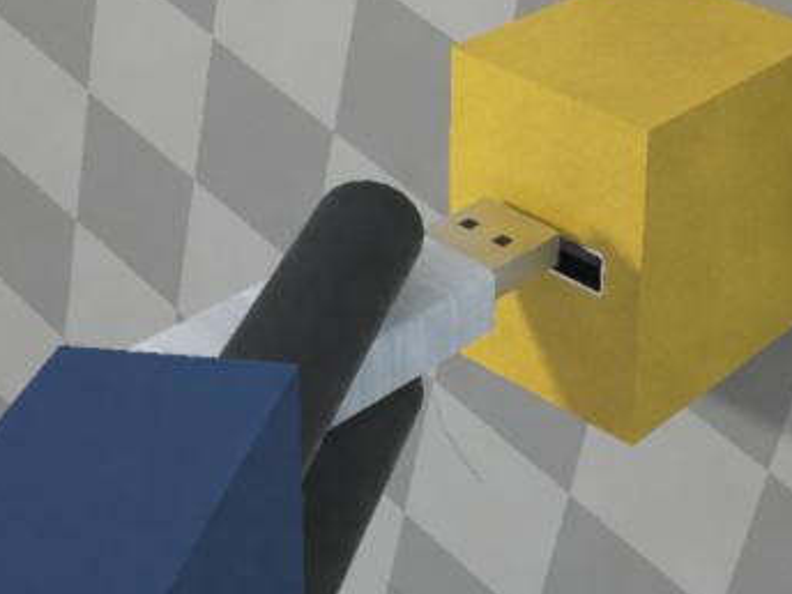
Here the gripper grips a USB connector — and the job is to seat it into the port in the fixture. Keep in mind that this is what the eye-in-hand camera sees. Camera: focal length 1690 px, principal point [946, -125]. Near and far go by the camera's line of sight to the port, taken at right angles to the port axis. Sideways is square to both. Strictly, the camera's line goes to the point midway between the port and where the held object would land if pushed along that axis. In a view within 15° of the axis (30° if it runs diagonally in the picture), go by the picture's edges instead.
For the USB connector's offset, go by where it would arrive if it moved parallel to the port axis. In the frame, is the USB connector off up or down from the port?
up

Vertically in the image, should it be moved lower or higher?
Lower

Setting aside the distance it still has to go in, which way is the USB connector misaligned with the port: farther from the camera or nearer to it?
Farther
